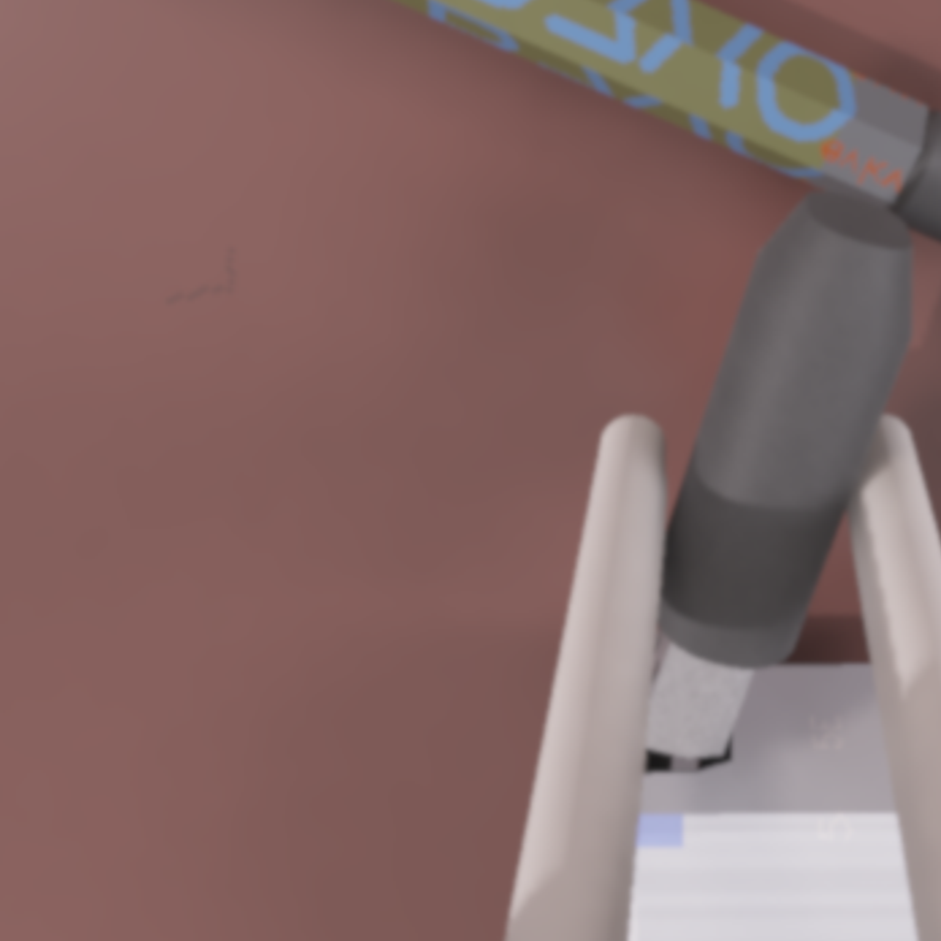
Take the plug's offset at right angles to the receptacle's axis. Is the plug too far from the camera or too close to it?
Too close to the camera, by 3.2 mm.
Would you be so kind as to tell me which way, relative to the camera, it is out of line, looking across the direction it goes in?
Toward the camera
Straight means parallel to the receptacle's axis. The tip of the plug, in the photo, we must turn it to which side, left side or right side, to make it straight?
right
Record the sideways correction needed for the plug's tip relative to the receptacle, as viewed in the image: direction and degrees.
Right, 17°
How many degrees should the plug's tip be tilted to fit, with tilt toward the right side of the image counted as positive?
17°
